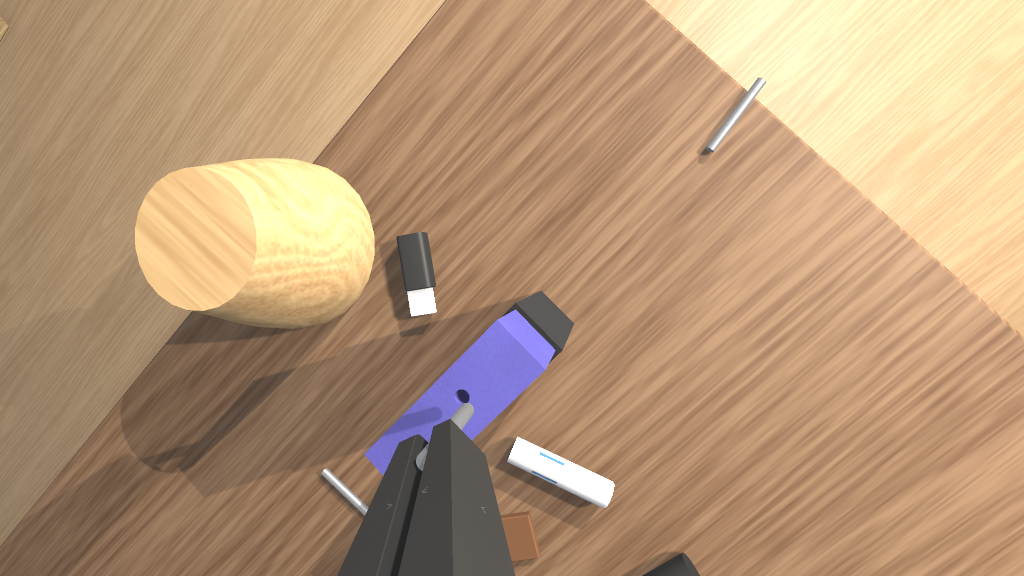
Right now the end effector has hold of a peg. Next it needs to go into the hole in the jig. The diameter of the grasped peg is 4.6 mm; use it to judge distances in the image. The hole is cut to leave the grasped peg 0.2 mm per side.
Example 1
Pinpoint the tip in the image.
(466, 410)
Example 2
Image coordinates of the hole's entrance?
(462, 397)
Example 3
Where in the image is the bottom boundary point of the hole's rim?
(462, 404)
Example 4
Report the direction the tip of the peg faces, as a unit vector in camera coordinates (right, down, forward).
[0.13, -0.03, 0.99]
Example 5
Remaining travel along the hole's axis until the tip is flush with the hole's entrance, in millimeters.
7.7 mm
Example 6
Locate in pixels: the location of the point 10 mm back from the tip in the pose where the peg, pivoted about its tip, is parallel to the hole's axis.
(456, 421)
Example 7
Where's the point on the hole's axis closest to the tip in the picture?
(454, 404)
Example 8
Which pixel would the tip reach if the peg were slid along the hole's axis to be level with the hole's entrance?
(473, 402)
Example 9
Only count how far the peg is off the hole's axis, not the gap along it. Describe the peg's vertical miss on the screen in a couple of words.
Too far down
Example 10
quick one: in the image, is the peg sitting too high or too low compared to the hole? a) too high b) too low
b
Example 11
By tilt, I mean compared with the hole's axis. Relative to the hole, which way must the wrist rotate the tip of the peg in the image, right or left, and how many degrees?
Right, 3.3 degrees
